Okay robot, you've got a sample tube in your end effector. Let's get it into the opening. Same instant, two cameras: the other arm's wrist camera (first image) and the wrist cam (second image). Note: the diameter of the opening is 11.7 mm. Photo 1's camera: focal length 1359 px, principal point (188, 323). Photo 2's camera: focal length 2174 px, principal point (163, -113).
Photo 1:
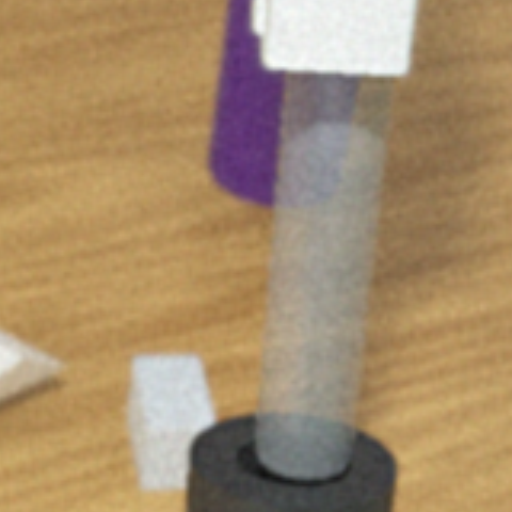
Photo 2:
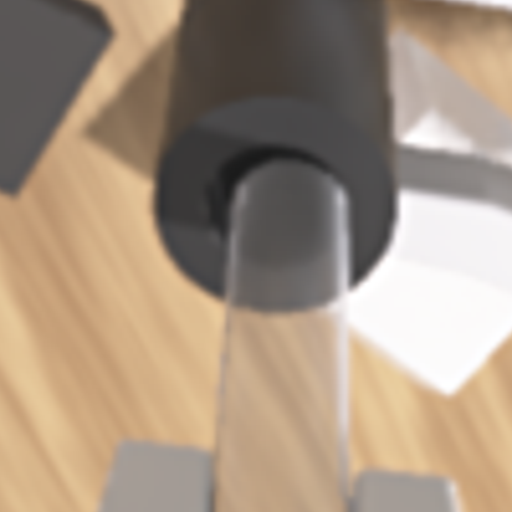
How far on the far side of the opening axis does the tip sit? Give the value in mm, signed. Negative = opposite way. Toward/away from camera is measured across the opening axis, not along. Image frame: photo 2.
-1
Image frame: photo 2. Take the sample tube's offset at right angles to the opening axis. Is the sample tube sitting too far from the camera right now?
No
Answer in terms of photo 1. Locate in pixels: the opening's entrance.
(293, 457)
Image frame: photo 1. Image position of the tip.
(302, 458)
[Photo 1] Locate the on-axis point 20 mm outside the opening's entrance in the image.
(310, 273)
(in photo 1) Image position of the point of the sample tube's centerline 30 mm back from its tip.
(330, 172)
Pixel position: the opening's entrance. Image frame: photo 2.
(274, 207)
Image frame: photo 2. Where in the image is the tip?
(290, 204)
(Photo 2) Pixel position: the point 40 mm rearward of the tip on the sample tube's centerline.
(279, 490)
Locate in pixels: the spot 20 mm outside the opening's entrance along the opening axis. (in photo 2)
(268, 335)
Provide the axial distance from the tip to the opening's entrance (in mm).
1 mm
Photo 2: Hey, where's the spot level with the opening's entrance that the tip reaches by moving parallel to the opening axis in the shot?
(290, 201)
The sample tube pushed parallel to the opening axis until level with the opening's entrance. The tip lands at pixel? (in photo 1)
(301, 463)
